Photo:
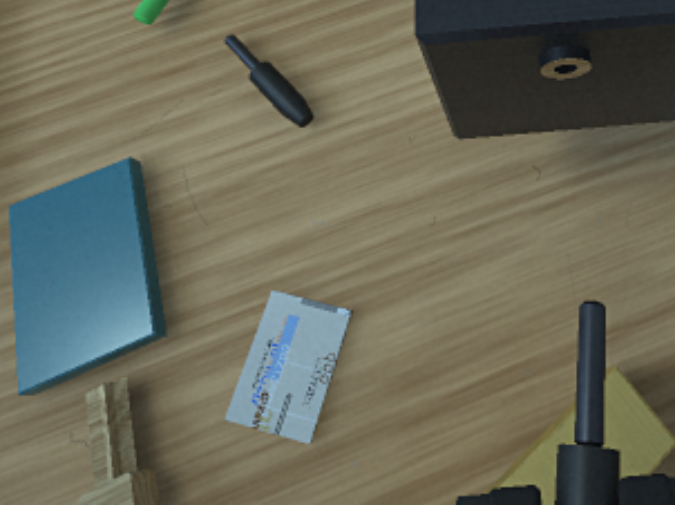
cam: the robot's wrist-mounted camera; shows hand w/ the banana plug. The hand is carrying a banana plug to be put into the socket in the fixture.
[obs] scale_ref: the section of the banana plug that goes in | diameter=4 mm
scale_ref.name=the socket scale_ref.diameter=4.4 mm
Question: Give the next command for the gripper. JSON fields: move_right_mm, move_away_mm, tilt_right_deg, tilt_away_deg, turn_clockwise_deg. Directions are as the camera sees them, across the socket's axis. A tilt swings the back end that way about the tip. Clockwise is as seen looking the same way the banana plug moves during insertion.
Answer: {"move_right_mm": 0.1, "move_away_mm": 7.4, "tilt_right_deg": 9, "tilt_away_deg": 7, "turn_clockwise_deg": 0}

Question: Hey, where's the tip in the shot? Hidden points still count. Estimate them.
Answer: (592, 302)

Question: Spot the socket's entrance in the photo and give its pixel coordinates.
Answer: (565, 68)

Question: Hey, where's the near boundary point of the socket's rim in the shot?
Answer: (565, 64)

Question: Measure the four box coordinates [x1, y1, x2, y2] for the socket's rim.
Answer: [554, 64, 577, 73]

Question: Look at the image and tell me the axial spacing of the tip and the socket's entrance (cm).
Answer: 4.06 cm

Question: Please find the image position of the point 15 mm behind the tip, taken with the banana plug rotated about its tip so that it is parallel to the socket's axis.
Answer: (606, 421)

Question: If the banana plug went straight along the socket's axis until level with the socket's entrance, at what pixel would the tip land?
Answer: (563, 53)
